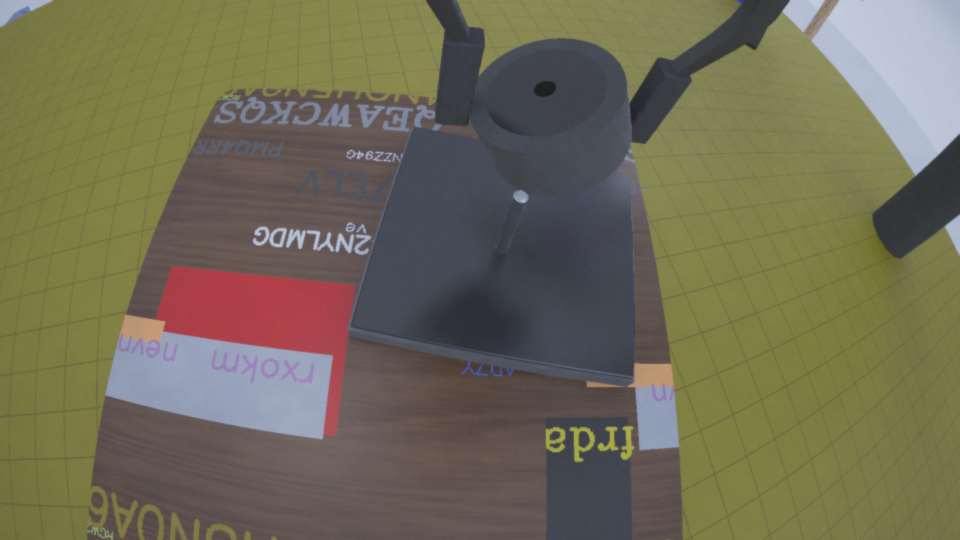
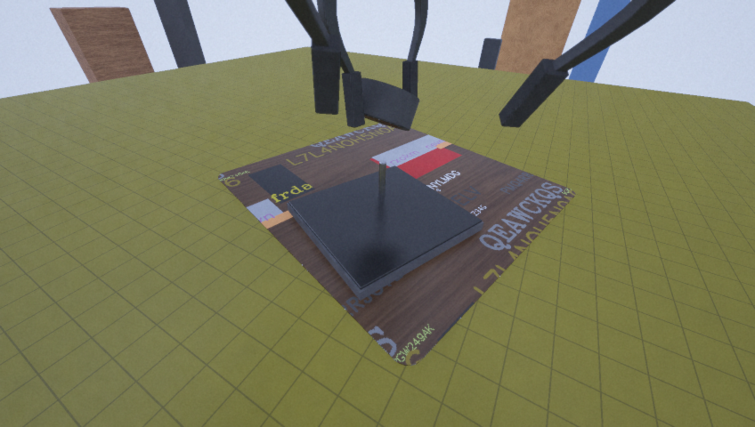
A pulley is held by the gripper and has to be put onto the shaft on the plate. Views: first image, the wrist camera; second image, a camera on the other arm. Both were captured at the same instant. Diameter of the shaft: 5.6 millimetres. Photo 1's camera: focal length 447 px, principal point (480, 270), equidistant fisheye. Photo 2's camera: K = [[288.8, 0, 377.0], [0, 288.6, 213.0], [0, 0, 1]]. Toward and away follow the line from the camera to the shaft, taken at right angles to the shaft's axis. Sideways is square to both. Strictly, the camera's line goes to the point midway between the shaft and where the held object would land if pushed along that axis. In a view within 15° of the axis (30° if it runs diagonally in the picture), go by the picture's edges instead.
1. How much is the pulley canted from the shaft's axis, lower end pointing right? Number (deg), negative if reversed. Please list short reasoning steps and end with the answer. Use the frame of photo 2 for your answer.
Lower end at (379, 121)
20 mm back along its center line: (388, 91)
If it were straight, that would be at (380, 91)
The difference has a component of 8.2 px right
At about 1.5 px/mm, that's 8.2 / 1.5 = 5.5 mm
Its top leans asin(5.5 / 20) = 16° that way, so its lower end points left
So: -16
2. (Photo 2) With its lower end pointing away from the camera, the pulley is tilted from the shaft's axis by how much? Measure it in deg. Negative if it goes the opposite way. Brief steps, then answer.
If it were straight, the pulley would be seen about 70° from end-on
It's seen about 93° from end-on
Its top leans 93 - 70 = 23° away from the camera, so its lower end points towards the camera
So: -23
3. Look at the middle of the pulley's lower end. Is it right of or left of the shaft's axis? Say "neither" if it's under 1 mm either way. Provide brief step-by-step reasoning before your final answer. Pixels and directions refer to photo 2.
Lower end at (379, 121), shaft at (382, 161)
Gap along the axis ≈ 32.2 mm
Pushed straight on, it lands at (377, 163)
Its miss has a component of 4.9 px left
Scale that way ≈ 1.3 px/mm
Offset = 4.9 / 1.3 = 3.8 mm
So: left
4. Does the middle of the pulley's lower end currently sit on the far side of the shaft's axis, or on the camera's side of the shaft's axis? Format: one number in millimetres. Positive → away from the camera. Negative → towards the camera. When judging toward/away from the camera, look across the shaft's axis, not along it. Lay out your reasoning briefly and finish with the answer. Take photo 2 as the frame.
Photo 2: lower end at (379, 121), shaft at (382, 161)
Photo 1: lower end at (559, 136), shaft at (521, 195)
Let g be the gap along the axis, d the offset away from photo 2's camera, and s the offset to the right in photo 2
s ≈ -3.8 mm
In photo 2 it looks 27.4 mm out along the axis: 0.89 g + 0.45 d = 27.4
In photo 1 it looks 21.2 mm out along the axis: 0.64 g - 0.68 d + 0.35 s = 21.2
Solving: g = 32.2 mm, d = -2.8 mm
So: -2.8
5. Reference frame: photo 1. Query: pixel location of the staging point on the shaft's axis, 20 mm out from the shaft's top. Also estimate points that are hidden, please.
(534, 158)
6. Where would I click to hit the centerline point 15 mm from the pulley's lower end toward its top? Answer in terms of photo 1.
(549, 103)
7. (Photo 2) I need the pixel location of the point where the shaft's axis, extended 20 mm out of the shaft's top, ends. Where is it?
(383, 136)
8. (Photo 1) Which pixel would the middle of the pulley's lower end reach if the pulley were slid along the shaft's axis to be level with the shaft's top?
(534, 197)
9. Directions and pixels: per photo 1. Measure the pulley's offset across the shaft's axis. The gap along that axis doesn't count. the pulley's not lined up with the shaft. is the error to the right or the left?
to the right
